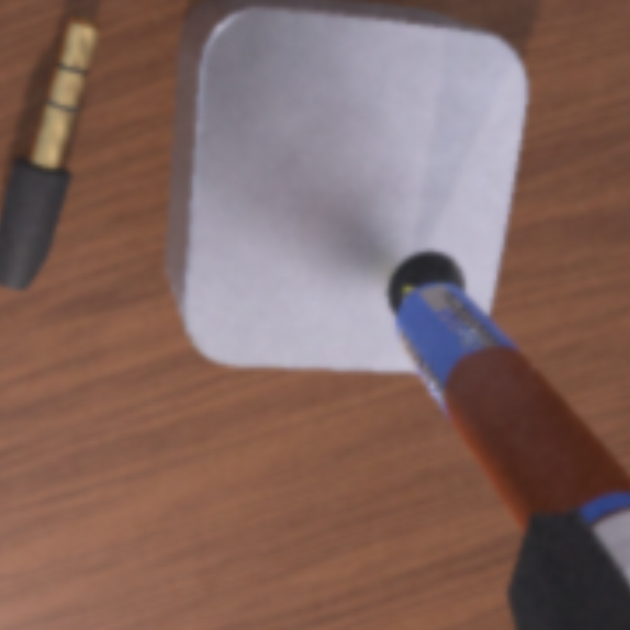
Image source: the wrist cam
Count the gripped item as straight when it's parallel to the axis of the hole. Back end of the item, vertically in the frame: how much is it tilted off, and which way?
2.7°, up
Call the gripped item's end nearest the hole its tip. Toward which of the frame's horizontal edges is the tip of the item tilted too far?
Toward the bottom edge
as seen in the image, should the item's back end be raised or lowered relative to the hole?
it should be lowered.
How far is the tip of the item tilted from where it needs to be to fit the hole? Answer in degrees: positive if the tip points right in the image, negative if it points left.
+3.2°
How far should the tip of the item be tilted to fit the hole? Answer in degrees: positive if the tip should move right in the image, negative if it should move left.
-3.2°
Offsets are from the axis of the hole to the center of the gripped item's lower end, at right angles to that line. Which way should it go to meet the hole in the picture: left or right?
Right
